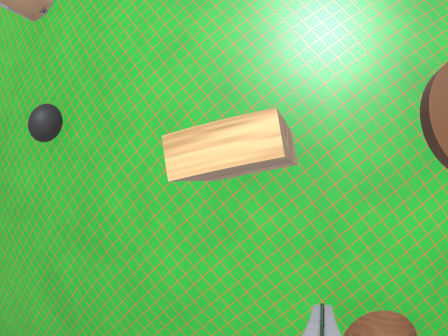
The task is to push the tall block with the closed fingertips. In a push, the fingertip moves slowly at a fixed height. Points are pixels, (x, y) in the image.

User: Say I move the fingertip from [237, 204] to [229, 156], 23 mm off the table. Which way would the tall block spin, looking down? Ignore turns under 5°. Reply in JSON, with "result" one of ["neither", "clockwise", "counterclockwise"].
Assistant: {"result": "clockwise"}
